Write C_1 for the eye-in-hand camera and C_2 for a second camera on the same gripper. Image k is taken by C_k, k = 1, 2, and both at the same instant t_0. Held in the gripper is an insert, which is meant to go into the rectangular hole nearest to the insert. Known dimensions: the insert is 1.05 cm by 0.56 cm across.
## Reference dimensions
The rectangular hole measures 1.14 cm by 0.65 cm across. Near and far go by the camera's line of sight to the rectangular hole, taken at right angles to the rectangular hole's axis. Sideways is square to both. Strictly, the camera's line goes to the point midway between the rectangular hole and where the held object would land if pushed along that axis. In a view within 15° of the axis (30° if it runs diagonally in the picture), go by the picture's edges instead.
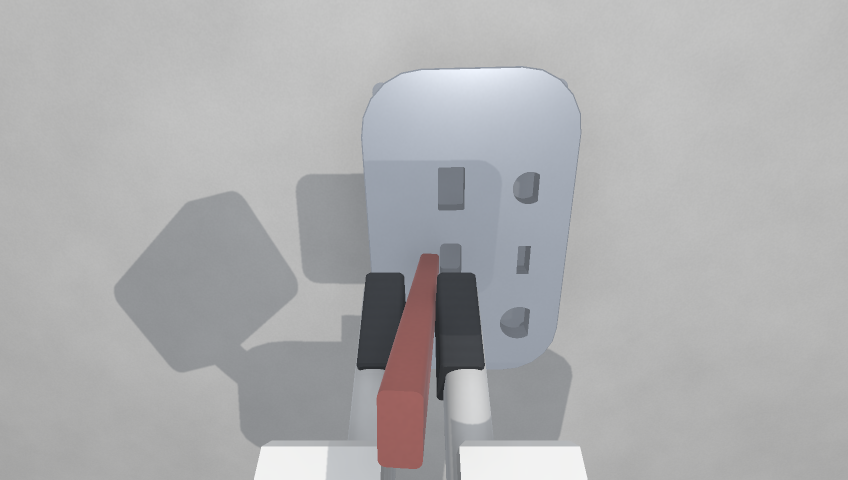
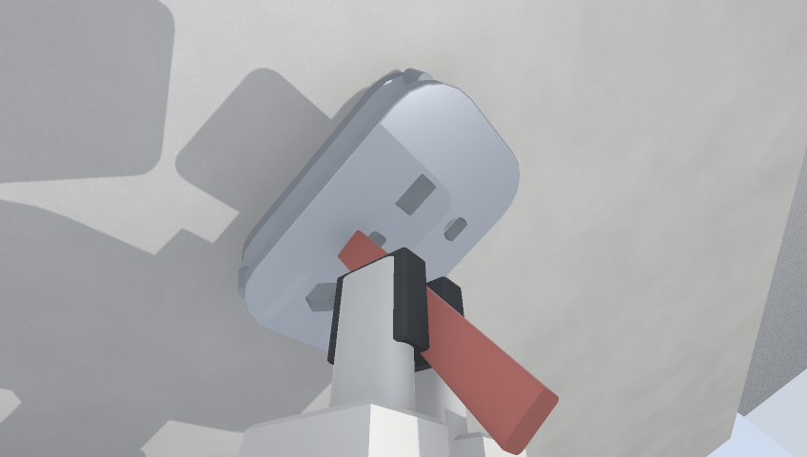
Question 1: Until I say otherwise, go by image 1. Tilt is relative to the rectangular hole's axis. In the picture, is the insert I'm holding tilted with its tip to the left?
No

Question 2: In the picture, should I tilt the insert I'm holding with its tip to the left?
Yes

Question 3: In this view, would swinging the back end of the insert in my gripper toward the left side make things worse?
Yes

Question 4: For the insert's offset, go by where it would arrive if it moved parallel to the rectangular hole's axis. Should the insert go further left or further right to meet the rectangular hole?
right

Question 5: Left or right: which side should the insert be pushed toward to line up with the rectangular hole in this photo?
right

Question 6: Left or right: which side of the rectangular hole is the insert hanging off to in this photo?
left

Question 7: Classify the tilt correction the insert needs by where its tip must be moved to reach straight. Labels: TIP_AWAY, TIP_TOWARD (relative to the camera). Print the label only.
TIP_TOWARD

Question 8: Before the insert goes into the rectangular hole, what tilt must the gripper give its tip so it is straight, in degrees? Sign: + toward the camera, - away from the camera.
+10°

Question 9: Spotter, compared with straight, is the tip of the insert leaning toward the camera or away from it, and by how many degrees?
Away from the camera, 10°

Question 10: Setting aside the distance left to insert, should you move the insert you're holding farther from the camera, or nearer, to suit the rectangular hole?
Nearer

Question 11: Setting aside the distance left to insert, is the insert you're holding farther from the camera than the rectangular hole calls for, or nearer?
Farther

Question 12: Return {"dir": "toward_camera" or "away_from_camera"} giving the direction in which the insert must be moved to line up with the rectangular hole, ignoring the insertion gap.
{"dir": "toward_camera"}
